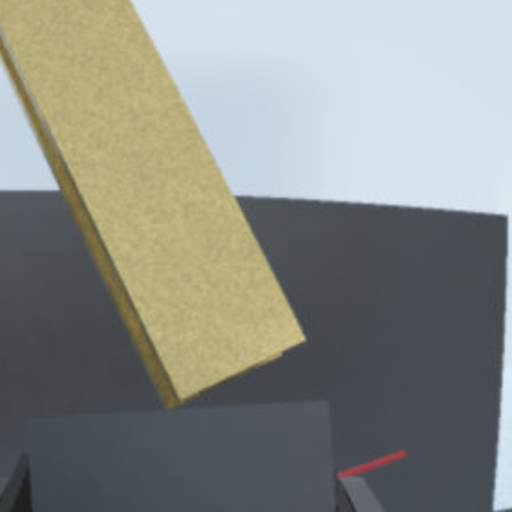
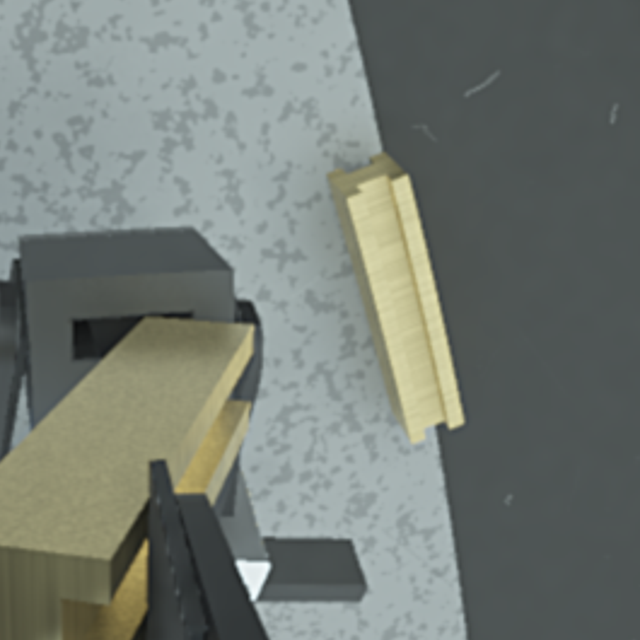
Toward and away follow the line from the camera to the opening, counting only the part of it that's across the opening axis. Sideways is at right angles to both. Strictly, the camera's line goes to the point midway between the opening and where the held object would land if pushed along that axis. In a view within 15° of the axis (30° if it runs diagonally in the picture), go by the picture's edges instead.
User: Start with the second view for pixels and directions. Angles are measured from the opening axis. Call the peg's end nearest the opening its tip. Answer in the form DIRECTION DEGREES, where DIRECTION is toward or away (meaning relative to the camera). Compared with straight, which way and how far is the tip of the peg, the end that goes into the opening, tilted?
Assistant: away 12
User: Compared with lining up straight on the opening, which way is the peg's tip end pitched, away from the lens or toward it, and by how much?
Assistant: Away from the lens, 12°
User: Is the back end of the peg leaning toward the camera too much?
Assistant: Yes
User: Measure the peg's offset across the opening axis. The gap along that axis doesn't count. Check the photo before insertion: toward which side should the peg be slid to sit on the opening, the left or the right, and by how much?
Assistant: The left, 8.9 mm
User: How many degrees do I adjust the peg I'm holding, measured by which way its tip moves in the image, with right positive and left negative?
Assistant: -19°
